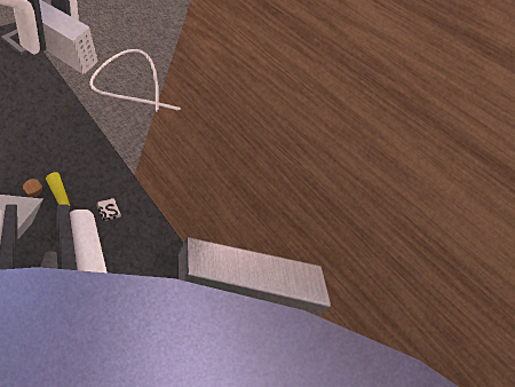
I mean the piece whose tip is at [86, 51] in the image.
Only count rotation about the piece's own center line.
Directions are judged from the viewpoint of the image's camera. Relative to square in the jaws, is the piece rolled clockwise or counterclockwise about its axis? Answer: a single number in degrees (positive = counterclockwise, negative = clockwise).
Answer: 11
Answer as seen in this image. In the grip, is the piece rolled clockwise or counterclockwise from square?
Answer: Counterclockwise
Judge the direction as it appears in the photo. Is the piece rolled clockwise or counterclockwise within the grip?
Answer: Counterclockwise
